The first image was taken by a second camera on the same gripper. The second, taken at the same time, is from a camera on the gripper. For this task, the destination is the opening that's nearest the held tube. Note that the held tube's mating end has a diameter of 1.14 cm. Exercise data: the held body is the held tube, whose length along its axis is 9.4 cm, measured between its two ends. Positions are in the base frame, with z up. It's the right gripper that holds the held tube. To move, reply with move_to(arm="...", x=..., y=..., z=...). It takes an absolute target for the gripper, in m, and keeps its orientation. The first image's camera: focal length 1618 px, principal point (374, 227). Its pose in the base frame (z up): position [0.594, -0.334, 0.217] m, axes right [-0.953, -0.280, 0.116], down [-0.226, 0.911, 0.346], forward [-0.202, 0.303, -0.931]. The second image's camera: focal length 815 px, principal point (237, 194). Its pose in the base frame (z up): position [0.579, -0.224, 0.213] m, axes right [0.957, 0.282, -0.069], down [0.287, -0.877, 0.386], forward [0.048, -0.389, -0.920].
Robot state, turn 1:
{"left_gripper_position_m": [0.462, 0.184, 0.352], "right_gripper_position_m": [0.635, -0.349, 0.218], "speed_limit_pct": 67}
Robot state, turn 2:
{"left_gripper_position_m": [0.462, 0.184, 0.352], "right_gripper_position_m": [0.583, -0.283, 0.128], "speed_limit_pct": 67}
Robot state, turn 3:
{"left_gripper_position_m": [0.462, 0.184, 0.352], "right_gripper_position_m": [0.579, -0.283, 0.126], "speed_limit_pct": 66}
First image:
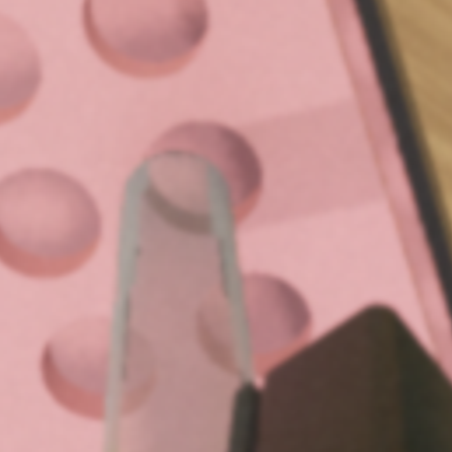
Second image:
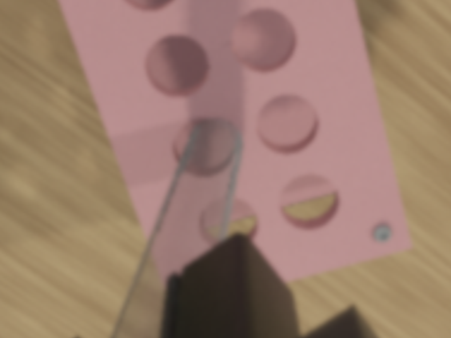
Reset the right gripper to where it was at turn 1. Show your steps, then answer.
Now at [0.579, -0.283, 0.126]
Move by [0.056, -0.066, 0.092]
x: 0.579 + 0.056 = 0.635
y: -0.283 - 0.066 = -0.349
z: 0.126 + 0.092 = 0.218
=> move_to(arm="right", x=0.635, y=-0.349, z=0.218)

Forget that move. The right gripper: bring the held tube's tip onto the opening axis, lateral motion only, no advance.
move_to(arm="right", x=0.577, y=-0.285, z=0.126)
